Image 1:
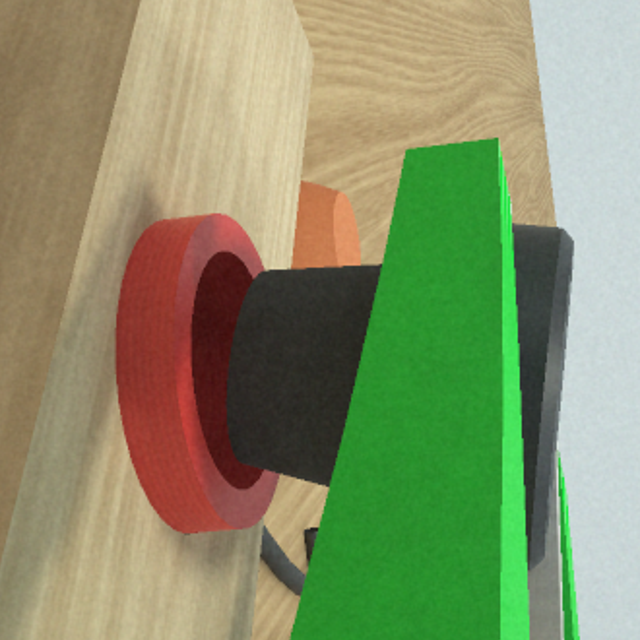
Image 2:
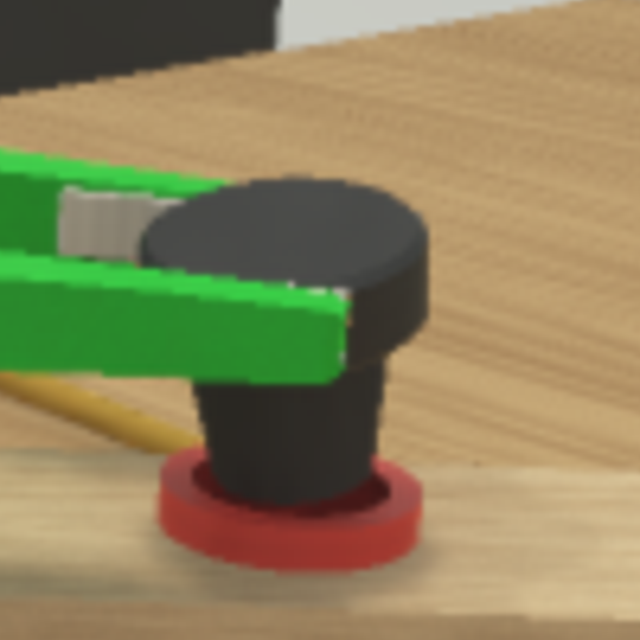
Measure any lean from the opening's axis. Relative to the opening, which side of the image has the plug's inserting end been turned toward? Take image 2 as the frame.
Right

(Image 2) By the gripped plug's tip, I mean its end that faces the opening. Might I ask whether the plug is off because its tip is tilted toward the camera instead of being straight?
No

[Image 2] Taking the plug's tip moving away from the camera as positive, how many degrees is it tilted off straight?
10°

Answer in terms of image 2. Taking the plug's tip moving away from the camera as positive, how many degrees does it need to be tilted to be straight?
-10°
